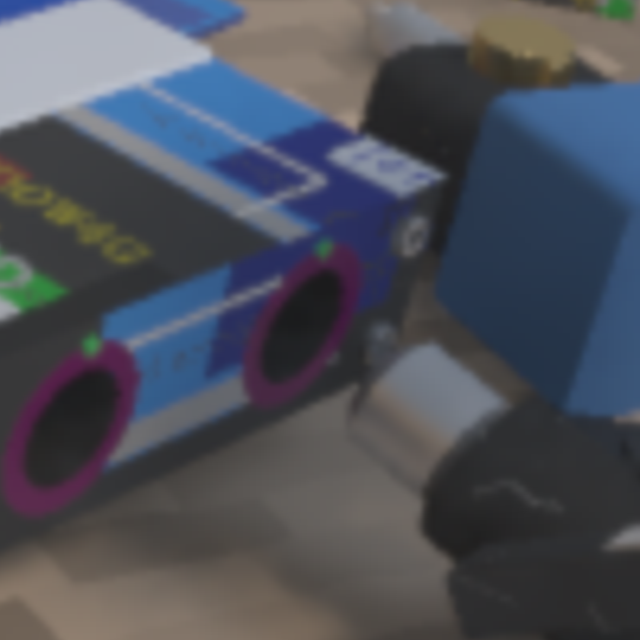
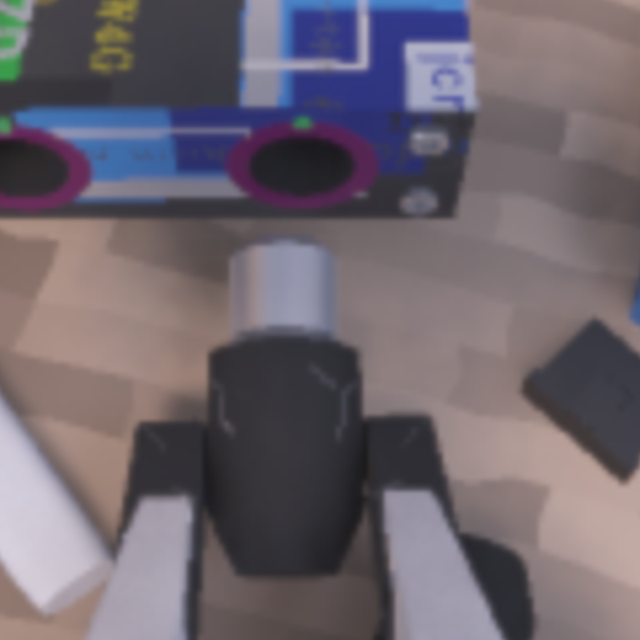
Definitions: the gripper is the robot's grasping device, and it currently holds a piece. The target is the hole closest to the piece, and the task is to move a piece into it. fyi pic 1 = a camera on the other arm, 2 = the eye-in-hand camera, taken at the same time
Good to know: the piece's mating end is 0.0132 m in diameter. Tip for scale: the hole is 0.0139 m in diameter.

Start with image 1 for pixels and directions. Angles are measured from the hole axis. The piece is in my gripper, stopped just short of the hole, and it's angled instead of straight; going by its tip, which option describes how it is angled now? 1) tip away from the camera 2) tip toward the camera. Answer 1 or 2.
2
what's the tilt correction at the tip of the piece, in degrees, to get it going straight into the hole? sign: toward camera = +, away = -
-7°
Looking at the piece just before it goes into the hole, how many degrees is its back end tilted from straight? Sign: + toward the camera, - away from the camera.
-7°
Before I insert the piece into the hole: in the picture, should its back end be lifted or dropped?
Lifted
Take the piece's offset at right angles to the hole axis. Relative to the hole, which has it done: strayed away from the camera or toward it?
toward
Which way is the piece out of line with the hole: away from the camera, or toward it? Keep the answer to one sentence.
It is out of line toward the camera.
